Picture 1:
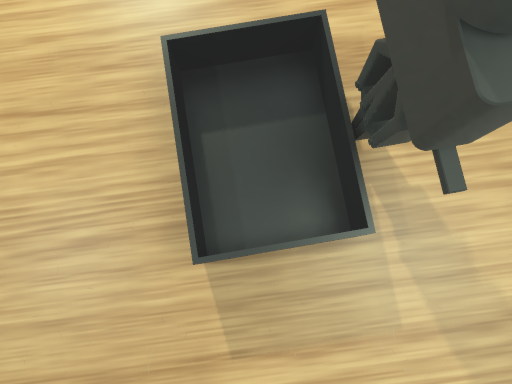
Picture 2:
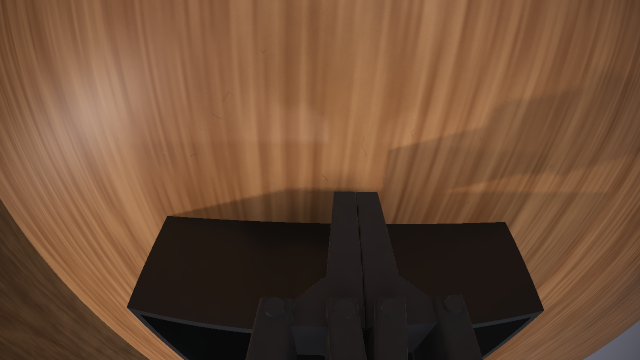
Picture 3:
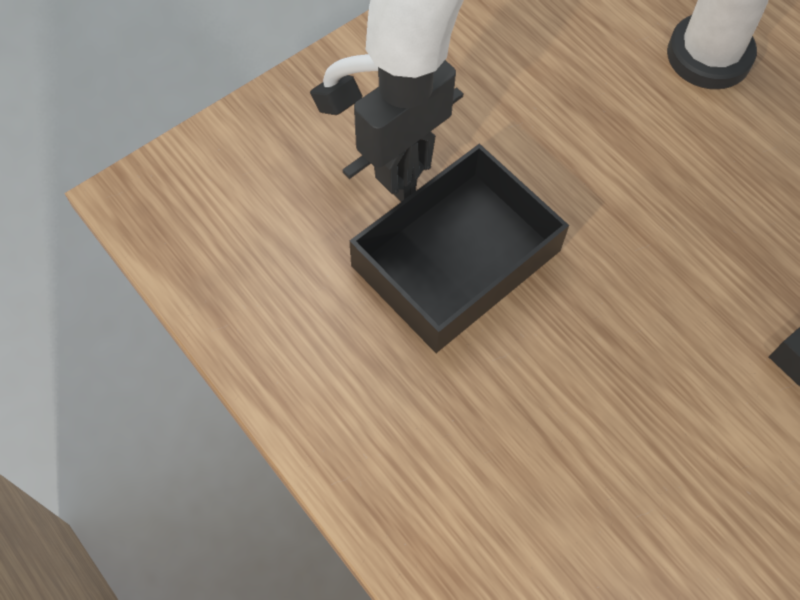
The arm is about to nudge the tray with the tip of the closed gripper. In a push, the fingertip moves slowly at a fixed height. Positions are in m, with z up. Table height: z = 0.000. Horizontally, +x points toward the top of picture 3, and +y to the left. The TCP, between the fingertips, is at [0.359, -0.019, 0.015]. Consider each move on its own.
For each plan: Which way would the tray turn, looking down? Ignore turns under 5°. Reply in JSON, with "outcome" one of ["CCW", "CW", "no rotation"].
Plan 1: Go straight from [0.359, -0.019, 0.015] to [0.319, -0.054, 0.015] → {"outcome": "no rotation"}
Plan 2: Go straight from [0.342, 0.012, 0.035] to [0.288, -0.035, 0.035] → {"outcome": "CCW"}
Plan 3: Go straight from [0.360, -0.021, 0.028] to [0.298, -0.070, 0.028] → {"outcome": "no rotation"}
